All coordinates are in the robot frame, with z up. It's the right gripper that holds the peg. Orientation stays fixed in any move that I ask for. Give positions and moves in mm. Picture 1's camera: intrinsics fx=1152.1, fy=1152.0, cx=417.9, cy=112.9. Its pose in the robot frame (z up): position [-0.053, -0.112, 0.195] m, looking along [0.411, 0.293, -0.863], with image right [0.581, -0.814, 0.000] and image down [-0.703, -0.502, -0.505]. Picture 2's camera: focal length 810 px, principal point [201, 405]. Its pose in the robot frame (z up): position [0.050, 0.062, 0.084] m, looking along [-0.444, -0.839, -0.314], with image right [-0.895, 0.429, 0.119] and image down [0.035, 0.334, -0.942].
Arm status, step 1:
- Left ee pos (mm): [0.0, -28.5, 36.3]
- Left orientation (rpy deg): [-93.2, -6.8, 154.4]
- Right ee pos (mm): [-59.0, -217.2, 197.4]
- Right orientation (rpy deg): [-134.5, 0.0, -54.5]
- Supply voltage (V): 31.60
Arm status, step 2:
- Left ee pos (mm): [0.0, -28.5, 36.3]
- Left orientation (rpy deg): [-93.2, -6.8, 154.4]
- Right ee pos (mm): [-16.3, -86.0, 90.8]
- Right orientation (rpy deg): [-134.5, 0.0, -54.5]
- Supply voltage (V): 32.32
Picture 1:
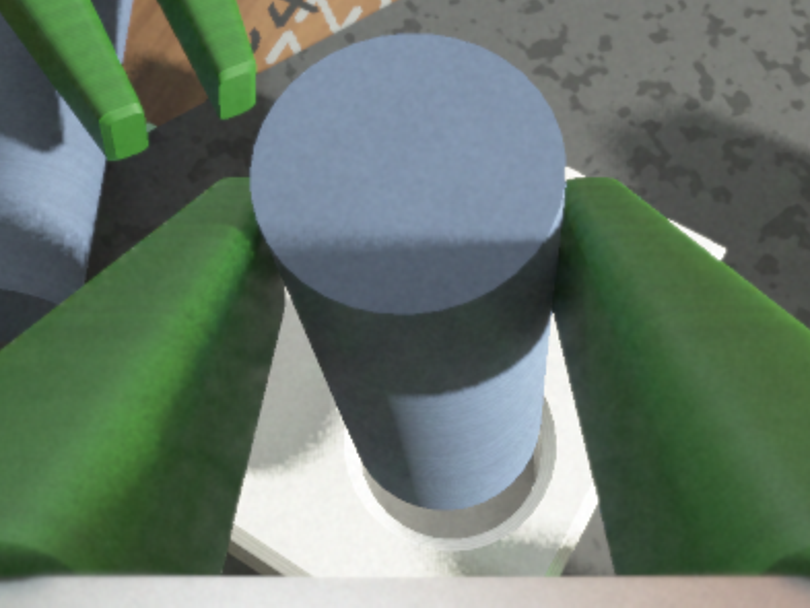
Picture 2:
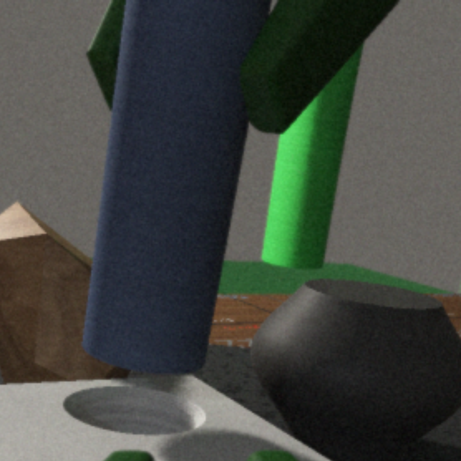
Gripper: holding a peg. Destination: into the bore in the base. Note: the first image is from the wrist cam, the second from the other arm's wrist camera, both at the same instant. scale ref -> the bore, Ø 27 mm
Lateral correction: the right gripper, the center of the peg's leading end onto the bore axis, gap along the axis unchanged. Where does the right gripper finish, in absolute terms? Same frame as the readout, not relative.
[-16.0, -87.2, 90.8]

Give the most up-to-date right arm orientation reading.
[-134.5, 0.0, -54.5]

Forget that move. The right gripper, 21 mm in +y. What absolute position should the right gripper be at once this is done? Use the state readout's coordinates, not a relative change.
[-16.3, -65.0, 90.8]

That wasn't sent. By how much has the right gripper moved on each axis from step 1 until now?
[42.7, 131.2, -106.6]
